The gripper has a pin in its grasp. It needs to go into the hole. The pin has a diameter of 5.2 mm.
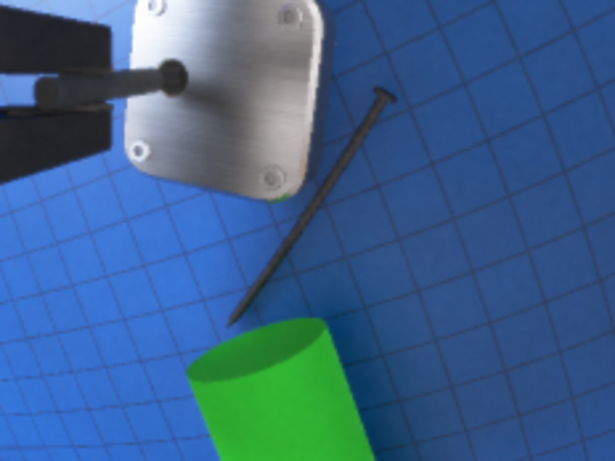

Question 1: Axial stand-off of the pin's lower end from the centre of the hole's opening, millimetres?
2.6 mm
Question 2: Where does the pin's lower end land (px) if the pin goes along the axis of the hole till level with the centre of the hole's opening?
(158, 79)
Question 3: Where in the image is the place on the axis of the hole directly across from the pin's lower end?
(164, 78)
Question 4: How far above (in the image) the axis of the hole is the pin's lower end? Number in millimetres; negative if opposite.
-0.2
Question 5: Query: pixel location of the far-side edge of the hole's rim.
(155, 79)
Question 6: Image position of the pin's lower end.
(151, 80)
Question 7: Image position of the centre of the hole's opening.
(170, 77)
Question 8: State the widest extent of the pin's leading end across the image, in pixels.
27 px
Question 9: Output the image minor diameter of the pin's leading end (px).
23 px
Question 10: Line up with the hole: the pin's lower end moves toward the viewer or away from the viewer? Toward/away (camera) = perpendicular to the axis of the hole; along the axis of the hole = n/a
toward
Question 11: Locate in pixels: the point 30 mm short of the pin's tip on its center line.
(50, 92)
